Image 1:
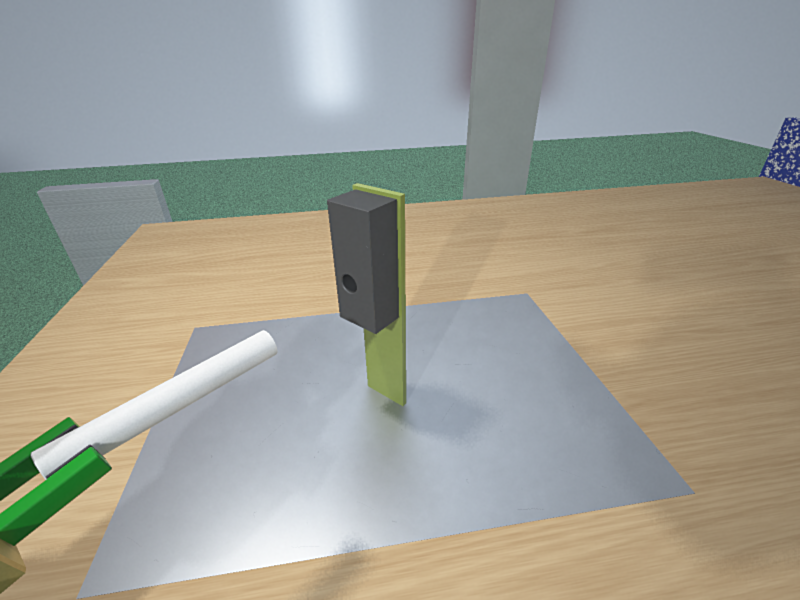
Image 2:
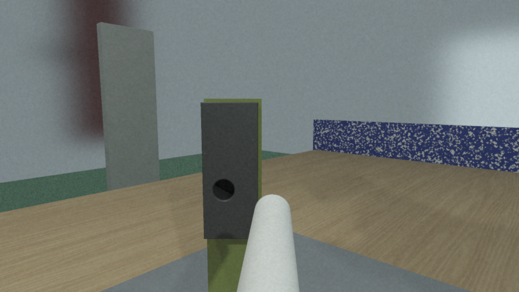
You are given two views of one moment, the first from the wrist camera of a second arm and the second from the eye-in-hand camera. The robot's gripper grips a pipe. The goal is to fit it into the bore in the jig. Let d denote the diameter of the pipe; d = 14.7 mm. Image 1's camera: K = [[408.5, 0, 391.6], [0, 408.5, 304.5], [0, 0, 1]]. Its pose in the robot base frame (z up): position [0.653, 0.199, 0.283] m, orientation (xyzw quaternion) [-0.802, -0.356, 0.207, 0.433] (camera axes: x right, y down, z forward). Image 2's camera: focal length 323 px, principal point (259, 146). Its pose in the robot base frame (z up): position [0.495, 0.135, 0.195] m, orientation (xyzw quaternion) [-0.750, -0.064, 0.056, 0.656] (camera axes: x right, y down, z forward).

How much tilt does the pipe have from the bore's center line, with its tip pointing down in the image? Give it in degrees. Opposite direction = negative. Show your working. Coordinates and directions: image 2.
Tip at (272, 211)
50 mm back along its center line: (269, 278)
If it were straight, that would be at (280, 277)
The difference has a component of 0.8 px down in the image
At about 3.67 px/mm, that's 0.8 / 3.67 = 0.2 mm
Its tail end leans asin(0.2 / 50) = 0° that way
Answer: 0
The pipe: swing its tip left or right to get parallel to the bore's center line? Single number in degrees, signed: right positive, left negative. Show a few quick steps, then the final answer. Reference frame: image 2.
Tip at (272, 211)
50 mm back along its center line: (269, 278)
If it were straight, that would be at (280, 277)
The difference has a component of 11.3 px left
At about 3.92 px/mm, that's 11.3 / 3.92 = 2.9 mm
Its tail end leans asin(2.9 / 50) = 3° that way, so its tip points right
Answer: -3
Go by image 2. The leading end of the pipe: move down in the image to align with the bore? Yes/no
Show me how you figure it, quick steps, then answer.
Tip at (272, 211), bore at (223, 190)
Gap along the axis ≈ 90.4 mm
Pushed straight in, it lands at (267, 167)
Its miss has a component of 22.7 px up in the image
Scale that way ≈ 1.42 px/mm
Offset = 22.7 / 1.42 = 16.0 mm
Answer: Yes
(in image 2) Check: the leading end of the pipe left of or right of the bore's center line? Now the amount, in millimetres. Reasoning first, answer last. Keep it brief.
Tip at (272, 211), bore at (223, 190)
Gap along the axis ≈ 90.4 mm
Pushed straight in, it lands at (267, 167)
Its miss has a component of 43.8 px right
Scale that way ≈ 1.45 px/mm
Offset = 43.8 / 1.45 = 30.2 mm
Answer: 30.2 mm right
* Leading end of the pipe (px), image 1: (269, 342)
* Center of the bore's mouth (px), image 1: (348, 284)
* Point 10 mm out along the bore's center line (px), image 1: (339, 289)
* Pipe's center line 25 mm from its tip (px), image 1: (225, 366)
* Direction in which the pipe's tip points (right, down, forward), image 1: [0.67, -0.42, 0.61]
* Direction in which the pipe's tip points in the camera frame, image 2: [0.06, -0.14, 0.99]
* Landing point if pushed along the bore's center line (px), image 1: (379, 276)
